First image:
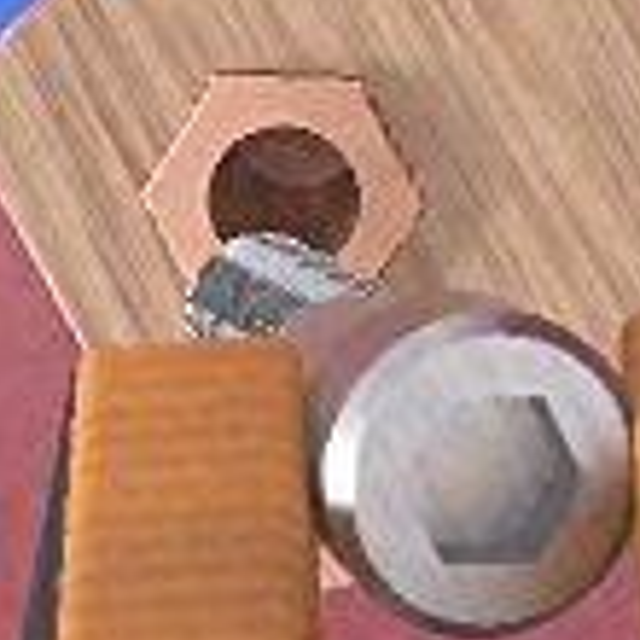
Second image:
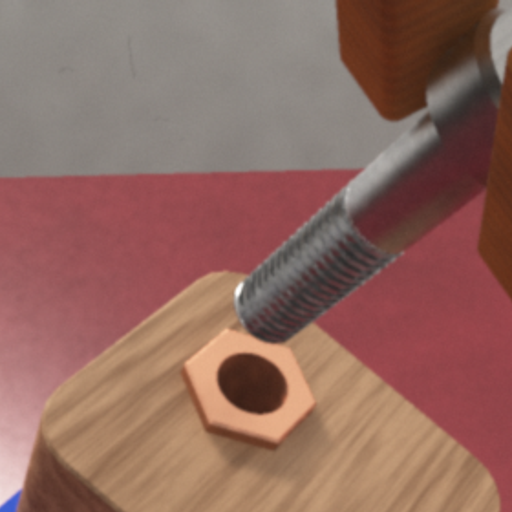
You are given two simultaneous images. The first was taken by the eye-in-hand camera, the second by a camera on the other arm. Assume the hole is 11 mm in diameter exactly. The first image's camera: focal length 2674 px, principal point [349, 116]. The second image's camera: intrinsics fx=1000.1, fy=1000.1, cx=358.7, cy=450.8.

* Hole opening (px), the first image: [283, 201]
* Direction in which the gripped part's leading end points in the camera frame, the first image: [-0.24, -0.08, 0.97]
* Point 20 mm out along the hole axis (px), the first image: [271, 266]

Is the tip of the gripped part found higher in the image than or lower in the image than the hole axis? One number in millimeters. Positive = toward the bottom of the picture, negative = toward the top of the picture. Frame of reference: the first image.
3.4

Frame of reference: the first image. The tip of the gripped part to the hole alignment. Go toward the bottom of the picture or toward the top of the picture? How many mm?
3.4 mm up
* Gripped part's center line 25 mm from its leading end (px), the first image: [349, 373]
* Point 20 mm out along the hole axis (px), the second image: [299, 298]
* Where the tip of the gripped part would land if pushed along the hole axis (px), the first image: [269, 248]

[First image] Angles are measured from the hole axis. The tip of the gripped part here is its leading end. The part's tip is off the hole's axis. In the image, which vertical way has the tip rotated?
Down

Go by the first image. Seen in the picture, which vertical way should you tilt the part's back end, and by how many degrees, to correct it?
Down, 5°
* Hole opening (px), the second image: [252, 383]
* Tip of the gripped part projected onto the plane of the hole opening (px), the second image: [229, 381]
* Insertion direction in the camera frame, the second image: [-0.39, 0.50, 0.77]
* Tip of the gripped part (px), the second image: [265, 311]
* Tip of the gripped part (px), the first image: [258, 305]

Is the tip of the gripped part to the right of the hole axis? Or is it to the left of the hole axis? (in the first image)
Left

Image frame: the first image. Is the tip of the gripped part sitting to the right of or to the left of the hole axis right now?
Left
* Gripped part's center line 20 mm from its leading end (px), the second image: [348, 241]

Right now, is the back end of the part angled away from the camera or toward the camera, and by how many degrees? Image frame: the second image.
Toward the camera, 6 degrees

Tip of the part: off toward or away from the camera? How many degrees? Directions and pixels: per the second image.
Away, 6°
